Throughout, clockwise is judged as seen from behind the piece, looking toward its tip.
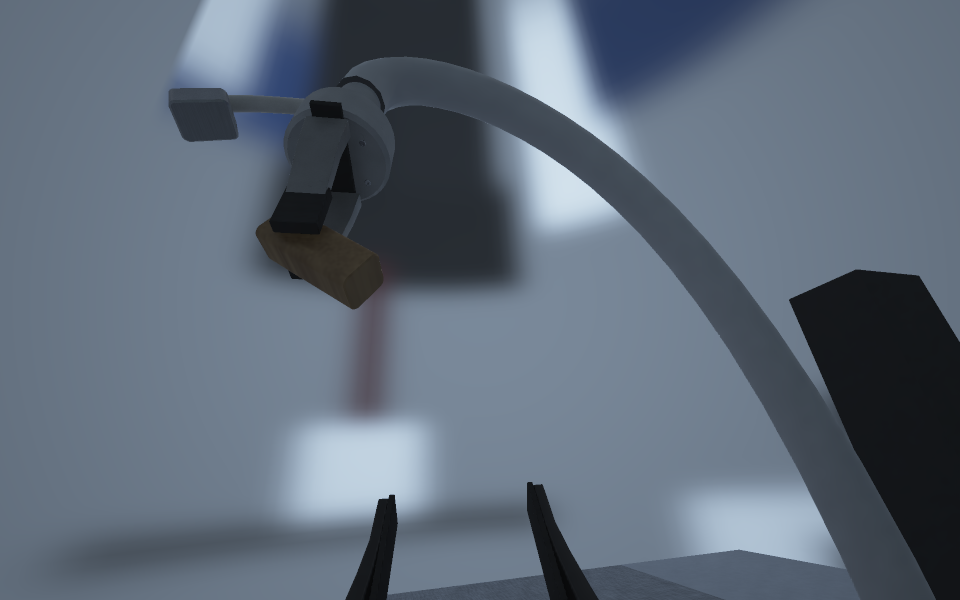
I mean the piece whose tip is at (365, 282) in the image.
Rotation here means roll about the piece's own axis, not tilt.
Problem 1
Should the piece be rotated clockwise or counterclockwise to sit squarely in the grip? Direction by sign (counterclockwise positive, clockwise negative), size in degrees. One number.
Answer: 5
